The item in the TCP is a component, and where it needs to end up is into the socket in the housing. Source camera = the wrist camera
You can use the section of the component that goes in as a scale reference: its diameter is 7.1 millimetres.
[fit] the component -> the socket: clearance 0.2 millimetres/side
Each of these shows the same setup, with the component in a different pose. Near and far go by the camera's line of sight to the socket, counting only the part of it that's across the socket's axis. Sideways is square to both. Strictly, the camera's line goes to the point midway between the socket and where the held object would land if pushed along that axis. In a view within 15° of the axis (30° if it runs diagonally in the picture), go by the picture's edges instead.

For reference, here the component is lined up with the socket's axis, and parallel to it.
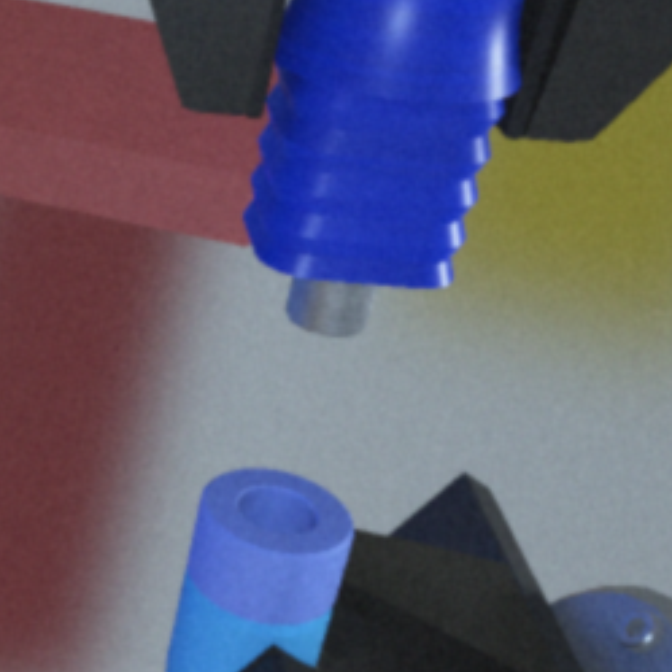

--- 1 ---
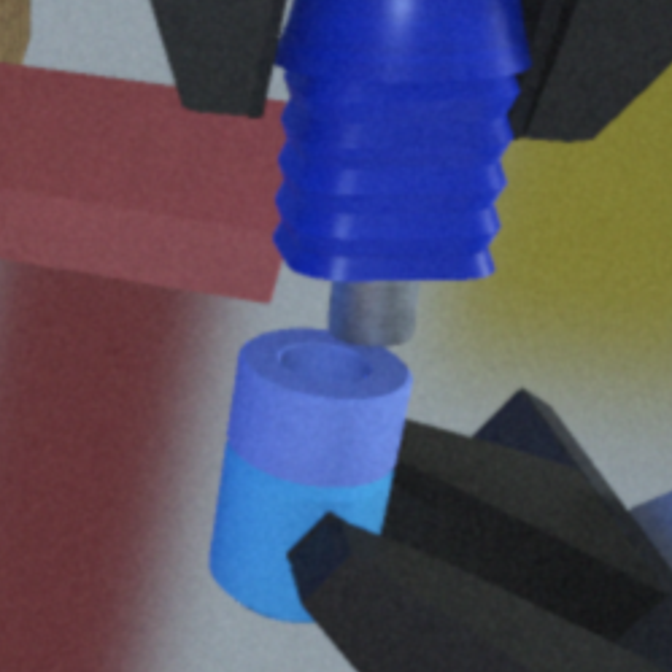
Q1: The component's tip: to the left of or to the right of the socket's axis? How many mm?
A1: 3 mm right

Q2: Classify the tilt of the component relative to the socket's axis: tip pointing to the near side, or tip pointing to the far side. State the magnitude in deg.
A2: 3° to the near side

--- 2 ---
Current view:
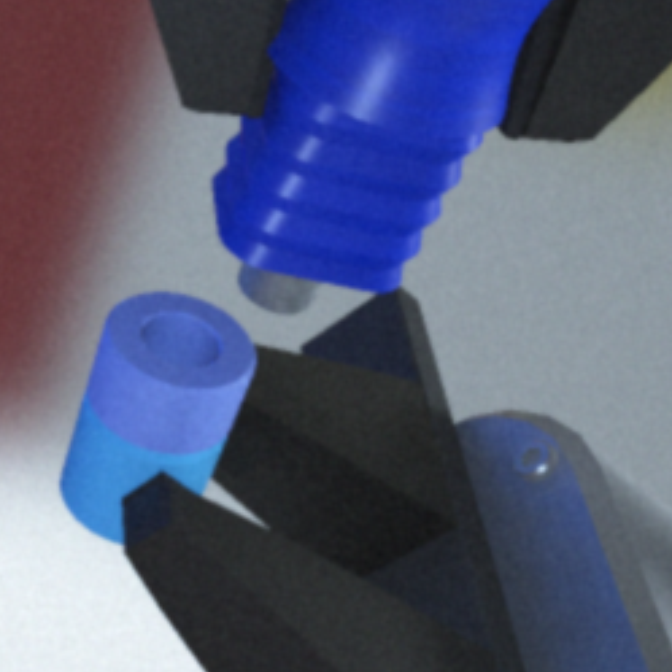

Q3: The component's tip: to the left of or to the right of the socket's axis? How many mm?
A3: 6 mm right

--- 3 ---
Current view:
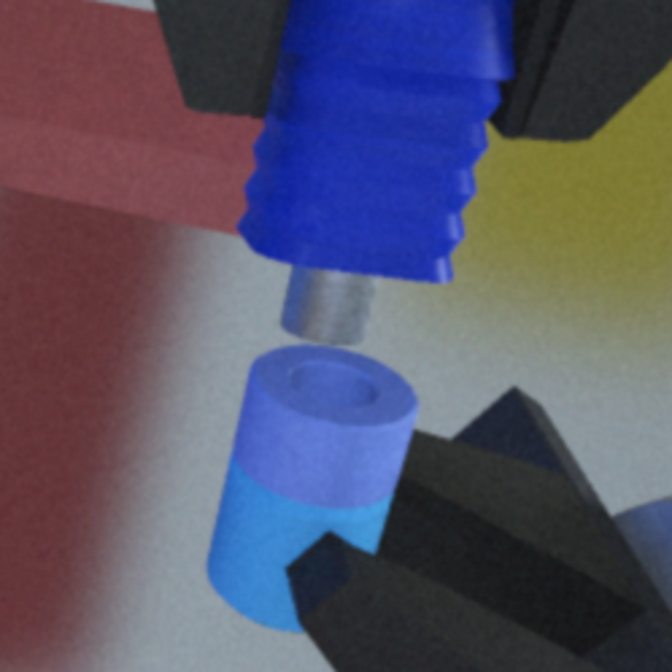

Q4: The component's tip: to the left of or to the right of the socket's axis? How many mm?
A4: 2 mm left

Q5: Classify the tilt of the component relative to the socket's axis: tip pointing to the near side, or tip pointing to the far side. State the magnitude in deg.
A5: 11° to the near side

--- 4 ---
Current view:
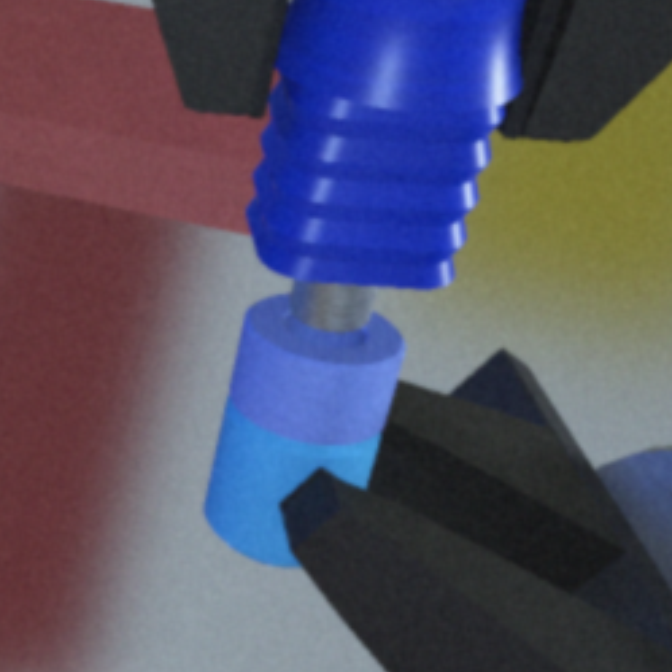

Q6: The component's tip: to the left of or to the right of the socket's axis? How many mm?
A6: 0 mm

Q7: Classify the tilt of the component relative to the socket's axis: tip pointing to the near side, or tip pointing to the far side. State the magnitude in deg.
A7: 4° to the far side

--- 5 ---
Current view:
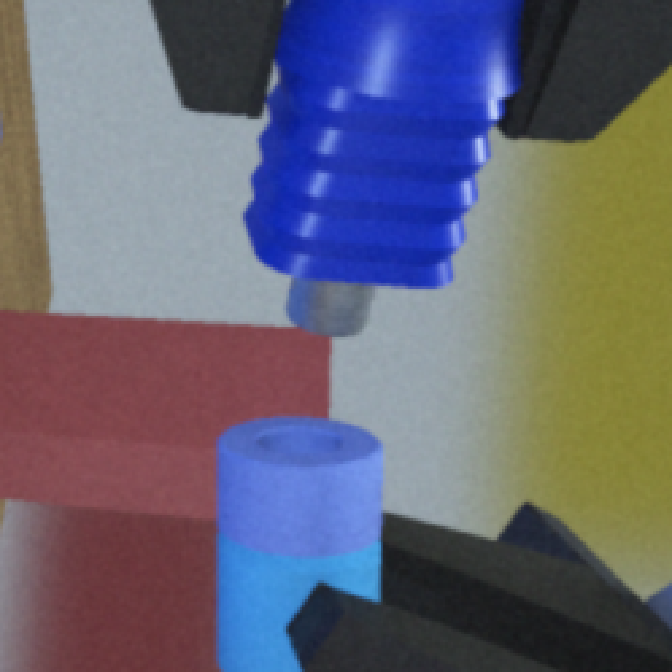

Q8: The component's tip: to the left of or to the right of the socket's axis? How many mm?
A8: 2 mm right

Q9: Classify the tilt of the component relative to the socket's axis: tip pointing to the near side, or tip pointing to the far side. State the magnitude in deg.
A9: 13° to the far side

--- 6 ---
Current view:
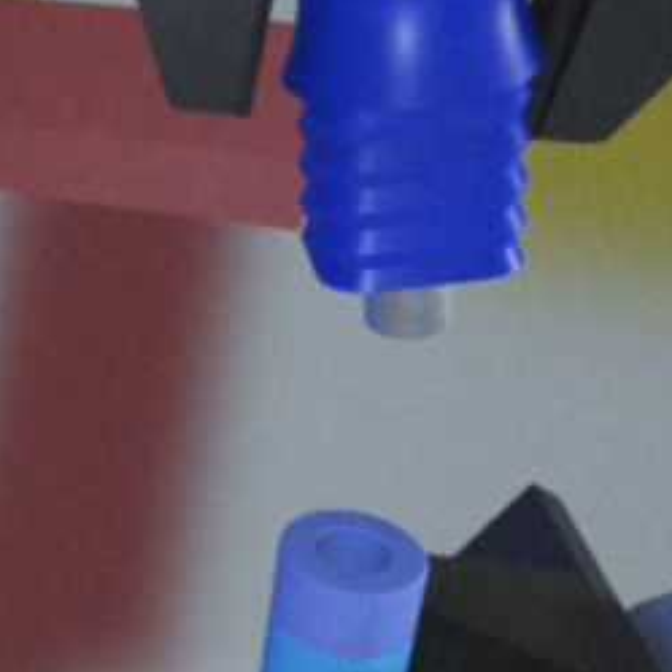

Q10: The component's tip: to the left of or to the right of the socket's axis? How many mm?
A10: 1 mm right
